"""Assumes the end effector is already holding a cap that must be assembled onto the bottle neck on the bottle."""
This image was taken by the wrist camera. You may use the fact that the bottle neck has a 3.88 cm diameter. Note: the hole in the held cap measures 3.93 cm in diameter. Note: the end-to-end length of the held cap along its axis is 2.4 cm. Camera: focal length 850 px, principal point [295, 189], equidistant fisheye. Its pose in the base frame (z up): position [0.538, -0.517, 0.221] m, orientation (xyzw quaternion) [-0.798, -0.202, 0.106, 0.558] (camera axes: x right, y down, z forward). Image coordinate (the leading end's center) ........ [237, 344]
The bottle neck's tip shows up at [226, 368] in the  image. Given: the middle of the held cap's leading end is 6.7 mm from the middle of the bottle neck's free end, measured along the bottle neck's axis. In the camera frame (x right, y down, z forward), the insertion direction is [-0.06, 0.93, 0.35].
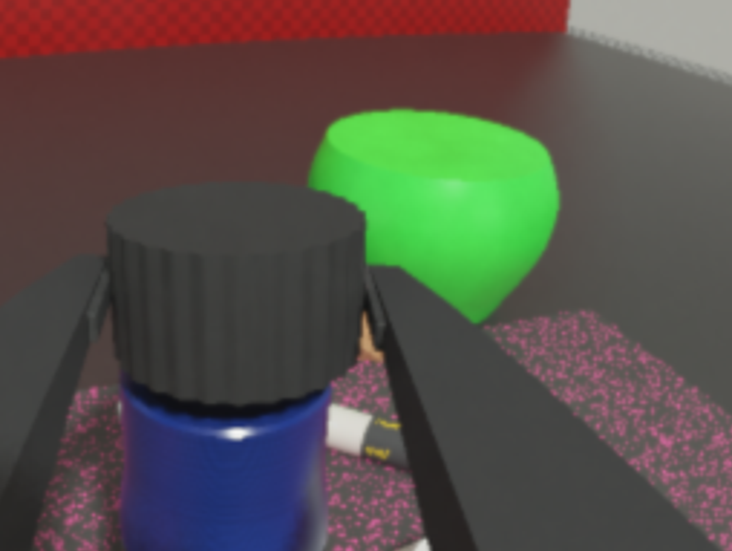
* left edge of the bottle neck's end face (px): [124, 364]
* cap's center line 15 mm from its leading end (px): [236, 263]
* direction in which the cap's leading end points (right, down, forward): [-0.01, 0.97, 0.25]
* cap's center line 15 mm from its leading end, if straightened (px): [240, 267]
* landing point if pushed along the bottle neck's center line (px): [236, 376]

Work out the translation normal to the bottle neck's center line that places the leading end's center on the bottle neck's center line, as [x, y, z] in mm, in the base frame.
[-3.0, 1.5, 0.0]

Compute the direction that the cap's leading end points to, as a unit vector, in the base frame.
[0.09, -0.08, -0.99]

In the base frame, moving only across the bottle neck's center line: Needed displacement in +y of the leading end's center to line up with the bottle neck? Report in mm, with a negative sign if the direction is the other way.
1.5

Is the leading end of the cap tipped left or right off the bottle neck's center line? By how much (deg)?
2° right

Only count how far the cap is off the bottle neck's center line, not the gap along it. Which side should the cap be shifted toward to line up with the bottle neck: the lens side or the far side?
the far side

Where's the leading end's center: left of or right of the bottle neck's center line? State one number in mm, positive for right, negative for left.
1.9

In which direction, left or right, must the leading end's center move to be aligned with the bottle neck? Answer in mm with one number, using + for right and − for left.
-1.9

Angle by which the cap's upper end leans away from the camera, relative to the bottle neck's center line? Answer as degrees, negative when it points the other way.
6

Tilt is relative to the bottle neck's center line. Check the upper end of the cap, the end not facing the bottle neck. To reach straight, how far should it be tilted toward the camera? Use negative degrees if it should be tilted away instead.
6°

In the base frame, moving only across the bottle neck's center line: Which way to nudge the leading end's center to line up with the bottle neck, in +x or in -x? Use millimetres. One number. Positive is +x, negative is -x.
-3.0
